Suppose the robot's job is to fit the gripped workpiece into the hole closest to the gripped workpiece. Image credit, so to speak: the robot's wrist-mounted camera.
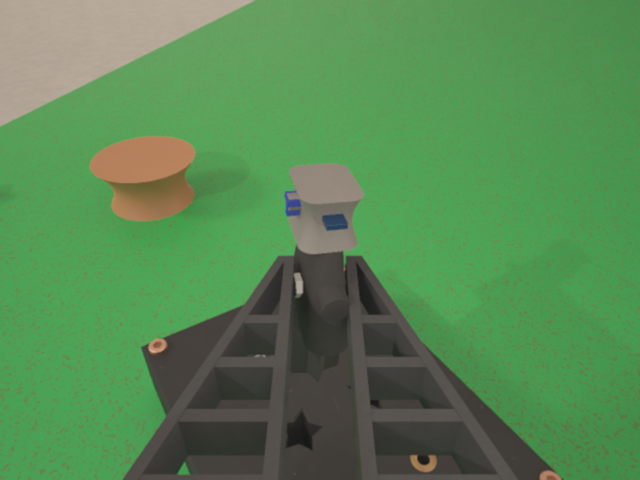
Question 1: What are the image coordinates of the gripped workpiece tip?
(312, 363)
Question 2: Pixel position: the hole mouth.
(300, 430)
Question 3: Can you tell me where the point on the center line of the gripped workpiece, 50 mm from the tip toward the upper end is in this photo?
(323, 214)
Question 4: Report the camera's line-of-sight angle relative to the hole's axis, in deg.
31 deg
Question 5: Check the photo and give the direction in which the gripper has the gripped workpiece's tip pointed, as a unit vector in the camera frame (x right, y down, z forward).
[-0.06, 0.81, 0.58]
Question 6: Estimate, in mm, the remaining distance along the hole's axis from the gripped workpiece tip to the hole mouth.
30.6 mm
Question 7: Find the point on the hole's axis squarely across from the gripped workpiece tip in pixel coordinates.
(298, 370)
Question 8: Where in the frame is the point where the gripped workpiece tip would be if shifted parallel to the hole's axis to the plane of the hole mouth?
(312, 423)
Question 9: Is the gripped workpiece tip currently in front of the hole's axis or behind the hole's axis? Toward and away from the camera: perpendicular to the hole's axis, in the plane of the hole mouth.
Behind
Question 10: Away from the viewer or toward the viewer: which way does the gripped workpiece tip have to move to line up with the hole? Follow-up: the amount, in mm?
Toward, 2.4 mm
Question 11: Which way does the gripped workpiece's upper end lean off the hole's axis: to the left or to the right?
Right
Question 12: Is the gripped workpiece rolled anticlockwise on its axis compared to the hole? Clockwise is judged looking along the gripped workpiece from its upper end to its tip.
No
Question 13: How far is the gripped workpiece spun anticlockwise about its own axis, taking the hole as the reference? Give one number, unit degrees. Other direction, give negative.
-19
